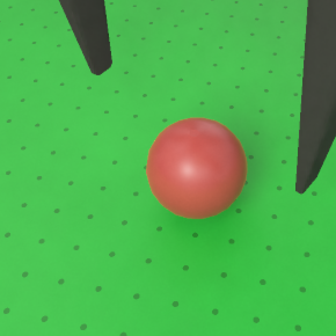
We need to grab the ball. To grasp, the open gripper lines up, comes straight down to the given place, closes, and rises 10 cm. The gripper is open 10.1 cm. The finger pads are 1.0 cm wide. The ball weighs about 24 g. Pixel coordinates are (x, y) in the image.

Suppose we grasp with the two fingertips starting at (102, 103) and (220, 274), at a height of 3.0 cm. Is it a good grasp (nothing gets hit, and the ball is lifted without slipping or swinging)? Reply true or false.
false
